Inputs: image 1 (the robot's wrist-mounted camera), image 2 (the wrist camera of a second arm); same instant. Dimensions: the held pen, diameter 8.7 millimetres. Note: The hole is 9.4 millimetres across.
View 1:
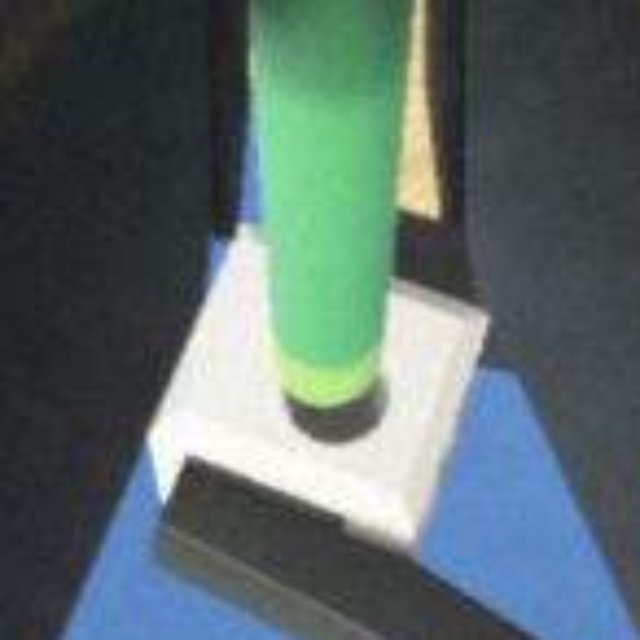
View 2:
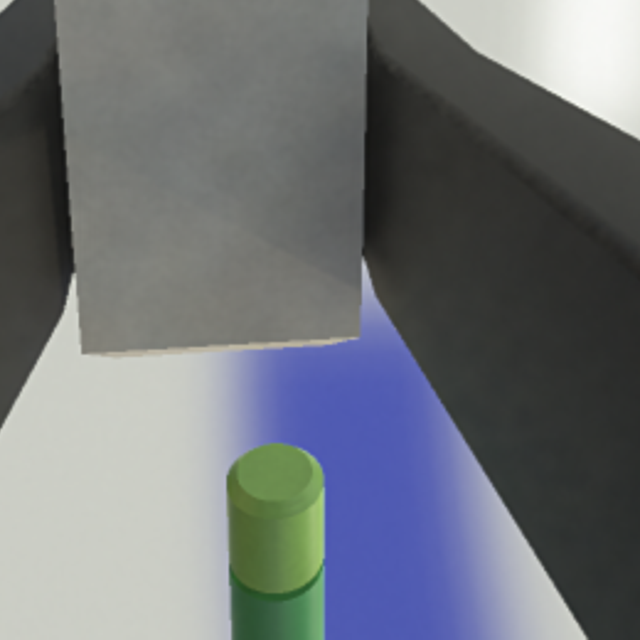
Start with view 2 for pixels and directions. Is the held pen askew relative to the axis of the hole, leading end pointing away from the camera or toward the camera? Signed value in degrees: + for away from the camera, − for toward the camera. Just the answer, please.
-1
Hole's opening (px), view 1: x=338, y=387
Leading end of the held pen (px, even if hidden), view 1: x=327, y=351
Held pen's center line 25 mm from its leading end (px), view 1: x=329, y=242
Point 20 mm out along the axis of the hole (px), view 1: x=344, y=315
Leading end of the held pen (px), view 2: x=274, y=471
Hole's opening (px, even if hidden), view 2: x=238, y=285
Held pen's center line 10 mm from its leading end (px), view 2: x=276, y=557
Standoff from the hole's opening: 19.5 mm
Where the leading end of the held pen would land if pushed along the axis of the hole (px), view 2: x=273, y=281
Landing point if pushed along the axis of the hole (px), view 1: x=323, y=418
